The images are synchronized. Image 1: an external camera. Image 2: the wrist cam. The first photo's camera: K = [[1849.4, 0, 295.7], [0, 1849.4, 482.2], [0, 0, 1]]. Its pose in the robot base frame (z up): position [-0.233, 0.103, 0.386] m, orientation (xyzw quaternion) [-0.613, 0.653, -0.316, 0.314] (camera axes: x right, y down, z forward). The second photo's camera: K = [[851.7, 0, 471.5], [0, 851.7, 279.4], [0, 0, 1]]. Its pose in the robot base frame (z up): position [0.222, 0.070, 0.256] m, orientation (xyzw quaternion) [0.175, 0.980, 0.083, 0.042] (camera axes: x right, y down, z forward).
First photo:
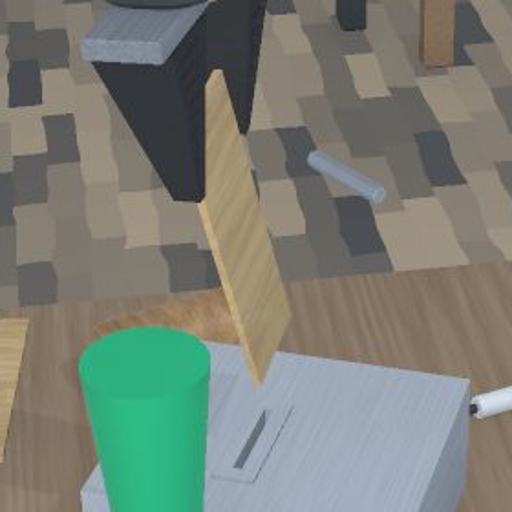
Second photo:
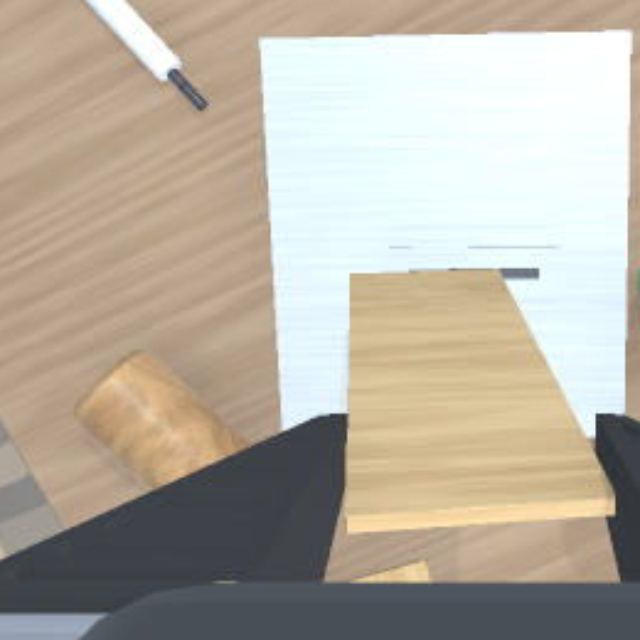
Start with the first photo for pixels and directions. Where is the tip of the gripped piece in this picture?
[273, 350]
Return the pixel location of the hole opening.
[253, 438]
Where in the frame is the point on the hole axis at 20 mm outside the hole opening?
[251, 386]
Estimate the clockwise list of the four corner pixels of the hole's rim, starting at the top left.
[264, 408], [273, 410], [241, 469], [232, 467]
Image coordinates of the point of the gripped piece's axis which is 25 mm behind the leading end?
[254, 289]
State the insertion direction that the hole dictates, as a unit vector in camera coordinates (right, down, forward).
[0.02, 0.80, 0.60]
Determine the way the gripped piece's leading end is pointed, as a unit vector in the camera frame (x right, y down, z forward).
[0.21, 0.69, 0.69]
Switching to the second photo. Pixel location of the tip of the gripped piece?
[425, 276]
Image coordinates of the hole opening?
[473, 274]
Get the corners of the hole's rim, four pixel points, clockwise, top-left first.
[408, 269], [539, 268], [539, 279], [408, 280]
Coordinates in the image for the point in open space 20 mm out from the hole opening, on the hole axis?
[469, 289]
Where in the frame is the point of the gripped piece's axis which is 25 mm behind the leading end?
[434, 316]
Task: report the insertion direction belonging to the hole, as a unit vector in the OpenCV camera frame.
[0.05, -0.18, 0.98]
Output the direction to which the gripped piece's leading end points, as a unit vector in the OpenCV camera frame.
[-0.13, -0.31, 0.94]
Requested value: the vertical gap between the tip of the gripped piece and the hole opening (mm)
28
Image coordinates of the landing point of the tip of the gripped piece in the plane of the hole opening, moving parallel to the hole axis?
[437, 256]
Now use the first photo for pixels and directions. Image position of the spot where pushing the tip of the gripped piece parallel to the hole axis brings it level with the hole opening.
[275, 424]
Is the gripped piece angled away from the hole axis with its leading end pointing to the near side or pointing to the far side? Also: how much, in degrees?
7.2° to the far side
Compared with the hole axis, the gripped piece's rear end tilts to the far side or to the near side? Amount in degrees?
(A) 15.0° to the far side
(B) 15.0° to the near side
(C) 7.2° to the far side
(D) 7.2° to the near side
D
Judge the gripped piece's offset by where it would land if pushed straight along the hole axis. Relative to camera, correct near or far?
Near
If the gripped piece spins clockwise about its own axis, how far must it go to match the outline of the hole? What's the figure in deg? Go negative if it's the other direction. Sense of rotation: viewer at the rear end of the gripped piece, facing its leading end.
-1.0
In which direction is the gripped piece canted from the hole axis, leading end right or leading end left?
right
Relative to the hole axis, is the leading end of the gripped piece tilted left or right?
right
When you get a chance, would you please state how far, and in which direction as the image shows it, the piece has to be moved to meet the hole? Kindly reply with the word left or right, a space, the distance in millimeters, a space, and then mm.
left 7 mm
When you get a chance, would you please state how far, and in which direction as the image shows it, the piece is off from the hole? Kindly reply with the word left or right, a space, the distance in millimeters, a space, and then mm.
right 7 mm
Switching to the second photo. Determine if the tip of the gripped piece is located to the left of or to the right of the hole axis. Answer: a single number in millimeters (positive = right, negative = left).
-9
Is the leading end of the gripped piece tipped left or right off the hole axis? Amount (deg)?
10.4° left
